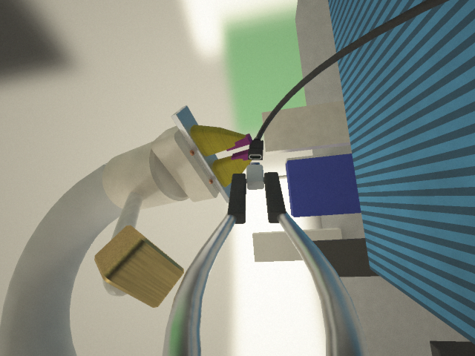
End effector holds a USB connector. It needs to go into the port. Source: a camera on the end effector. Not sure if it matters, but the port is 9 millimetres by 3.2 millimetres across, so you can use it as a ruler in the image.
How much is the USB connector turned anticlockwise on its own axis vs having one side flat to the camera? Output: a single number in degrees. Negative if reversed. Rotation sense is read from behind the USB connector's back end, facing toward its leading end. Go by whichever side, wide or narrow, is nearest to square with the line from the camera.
0.0

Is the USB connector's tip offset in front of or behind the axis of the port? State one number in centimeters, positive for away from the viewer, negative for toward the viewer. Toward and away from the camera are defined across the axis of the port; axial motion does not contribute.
0.00
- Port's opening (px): (255, 156)
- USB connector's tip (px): (254, 163)
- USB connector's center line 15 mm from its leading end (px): (255, 174)
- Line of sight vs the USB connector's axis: 31.7°
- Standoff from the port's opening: 0.96 cm
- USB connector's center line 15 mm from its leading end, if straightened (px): (253, 175)
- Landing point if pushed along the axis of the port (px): (255, 156)
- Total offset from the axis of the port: 0.01 cm
